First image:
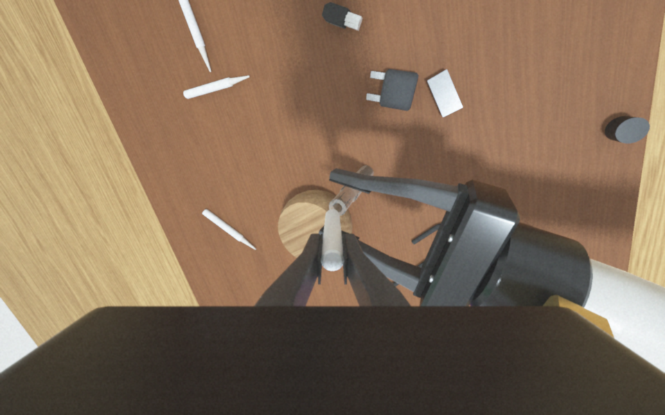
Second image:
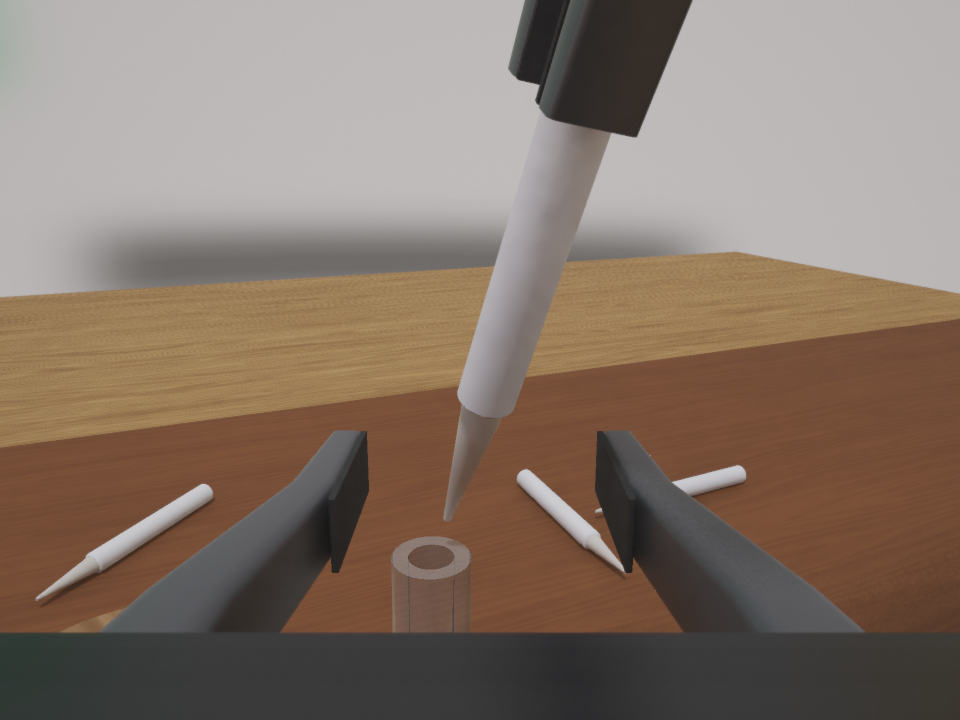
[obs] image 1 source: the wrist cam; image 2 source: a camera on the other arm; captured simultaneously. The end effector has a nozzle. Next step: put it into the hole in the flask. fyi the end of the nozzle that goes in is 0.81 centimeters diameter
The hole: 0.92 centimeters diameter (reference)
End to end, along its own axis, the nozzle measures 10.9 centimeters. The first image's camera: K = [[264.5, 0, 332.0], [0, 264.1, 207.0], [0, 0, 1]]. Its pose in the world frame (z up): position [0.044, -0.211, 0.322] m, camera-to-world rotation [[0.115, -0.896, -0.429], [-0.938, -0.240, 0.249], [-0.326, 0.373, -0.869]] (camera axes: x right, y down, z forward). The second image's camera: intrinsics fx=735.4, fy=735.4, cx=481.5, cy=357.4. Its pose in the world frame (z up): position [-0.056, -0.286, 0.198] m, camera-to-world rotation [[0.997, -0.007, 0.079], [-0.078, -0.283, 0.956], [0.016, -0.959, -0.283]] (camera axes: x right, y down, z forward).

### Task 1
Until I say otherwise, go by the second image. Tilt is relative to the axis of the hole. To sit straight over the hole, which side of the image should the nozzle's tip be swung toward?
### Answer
Right

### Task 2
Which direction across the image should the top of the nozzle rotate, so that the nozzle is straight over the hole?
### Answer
Left

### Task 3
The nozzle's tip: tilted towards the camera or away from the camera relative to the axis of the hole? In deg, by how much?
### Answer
away, 17°

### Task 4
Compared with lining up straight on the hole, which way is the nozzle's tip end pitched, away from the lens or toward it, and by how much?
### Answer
Away from the lens, 17°

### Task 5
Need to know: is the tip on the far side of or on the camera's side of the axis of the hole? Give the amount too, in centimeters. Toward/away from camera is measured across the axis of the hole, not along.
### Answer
far side, 0.26 cm
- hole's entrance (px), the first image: (337, 207)
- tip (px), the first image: (332, 206)
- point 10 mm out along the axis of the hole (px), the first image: (333, 212)
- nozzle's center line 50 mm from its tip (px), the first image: (332, 223)
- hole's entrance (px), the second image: (431, 556)
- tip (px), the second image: (447, 518)
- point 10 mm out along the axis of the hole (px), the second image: (431, 511)
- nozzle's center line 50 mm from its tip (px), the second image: (516, 305)
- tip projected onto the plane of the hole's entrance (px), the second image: (447, 549)
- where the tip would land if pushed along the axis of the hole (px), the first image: (335, 203)

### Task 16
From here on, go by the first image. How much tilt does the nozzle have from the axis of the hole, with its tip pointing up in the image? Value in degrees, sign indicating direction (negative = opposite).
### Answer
-10

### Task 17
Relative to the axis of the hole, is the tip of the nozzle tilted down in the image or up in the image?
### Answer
down

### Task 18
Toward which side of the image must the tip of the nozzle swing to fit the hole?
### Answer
Right

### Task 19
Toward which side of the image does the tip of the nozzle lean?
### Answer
Left
